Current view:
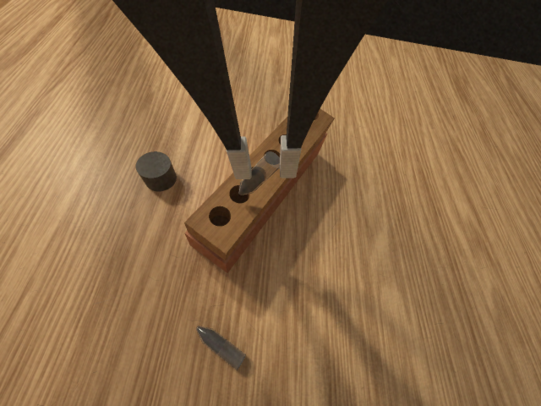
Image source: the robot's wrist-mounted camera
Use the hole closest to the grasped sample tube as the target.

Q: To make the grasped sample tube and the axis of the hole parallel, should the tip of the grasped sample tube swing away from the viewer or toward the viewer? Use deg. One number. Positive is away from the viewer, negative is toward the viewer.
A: 9

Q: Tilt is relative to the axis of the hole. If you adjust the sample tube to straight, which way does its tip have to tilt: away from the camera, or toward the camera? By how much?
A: Away from the camera, 9 degrees

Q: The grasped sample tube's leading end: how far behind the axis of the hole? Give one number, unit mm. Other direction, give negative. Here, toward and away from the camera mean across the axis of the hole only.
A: -3

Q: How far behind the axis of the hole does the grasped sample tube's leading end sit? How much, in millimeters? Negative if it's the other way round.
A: -3

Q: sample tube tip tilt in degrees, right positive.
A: -22

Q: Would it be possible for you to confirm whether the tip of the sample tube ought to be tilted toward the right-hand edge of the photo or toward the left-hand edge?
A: It ought to be tilted toward the right-hand edge.
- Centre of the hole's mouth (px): (239, 194)
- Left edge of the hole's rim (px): (229, 192)
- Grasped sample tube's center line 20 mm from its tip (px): (256, 176)
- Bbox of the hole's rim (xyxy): [229, 185, 249, 203]
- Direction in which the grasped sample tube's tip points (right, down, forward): [-0.56, 0.44, 0.70]
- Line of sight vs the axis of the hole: 27 deg
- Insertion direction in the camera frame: [-0.20, 0.41, 0.89]
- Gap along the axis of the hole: 8 mm
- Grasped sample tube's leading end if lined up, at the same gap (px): (240, 188)
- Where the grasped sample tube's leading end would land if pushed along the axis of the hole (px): (239, 198)
